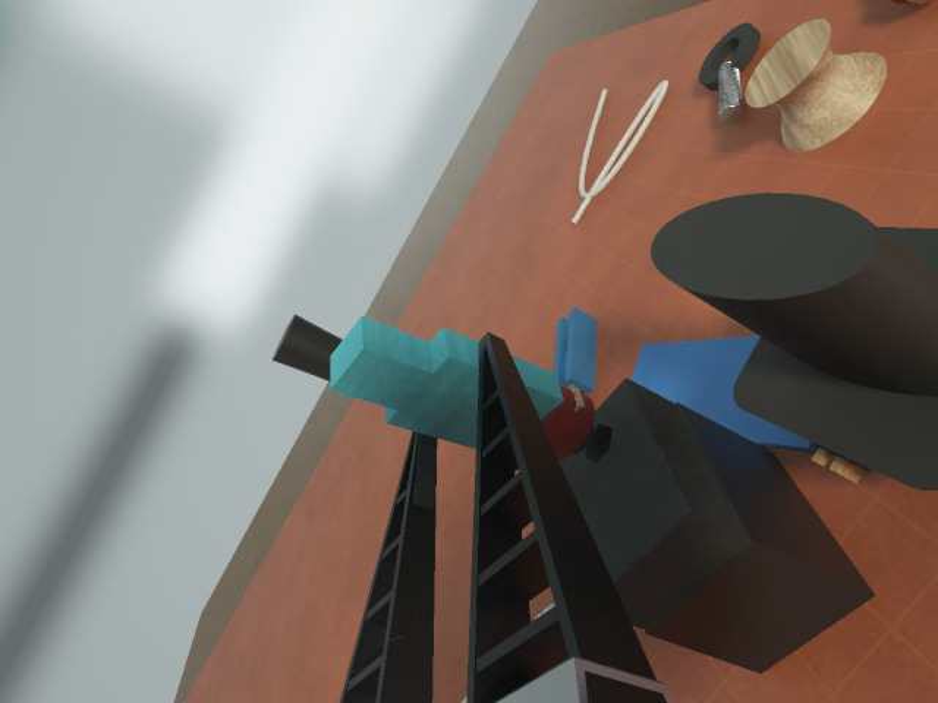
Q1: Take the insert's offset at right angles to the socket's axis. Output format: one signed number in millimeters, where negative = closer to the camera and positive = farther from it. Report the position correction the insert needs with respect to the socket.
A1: 4
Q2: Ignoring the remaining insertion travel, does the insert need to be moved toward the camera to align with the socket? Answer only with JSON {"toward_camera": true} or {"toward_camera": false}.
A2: {"toward_camera": false}
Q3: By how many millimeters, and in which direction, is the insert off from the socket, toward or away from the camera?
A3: 4 mm toward the camera
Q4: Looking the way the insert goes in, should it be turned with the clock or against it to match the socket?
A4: Against it
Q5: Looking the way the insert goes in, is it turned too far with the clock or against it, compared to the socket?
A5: With it
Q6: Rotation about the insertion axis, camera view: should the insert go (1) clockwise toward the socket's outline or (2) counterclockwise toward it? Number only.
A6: 2
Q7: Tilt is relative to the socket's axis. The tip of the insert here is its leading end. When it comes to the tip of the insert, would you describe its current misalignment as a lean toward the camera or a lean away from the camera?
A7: Away
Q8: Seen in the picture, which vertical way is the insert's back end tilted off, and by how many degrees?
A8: Down, 4.5°
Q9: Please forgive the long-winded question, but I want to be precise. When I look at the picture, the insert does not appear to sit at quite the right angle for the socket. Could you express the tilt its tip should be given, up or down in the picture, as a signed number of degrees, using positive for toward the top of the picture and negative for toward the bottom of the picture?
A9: -4.5°
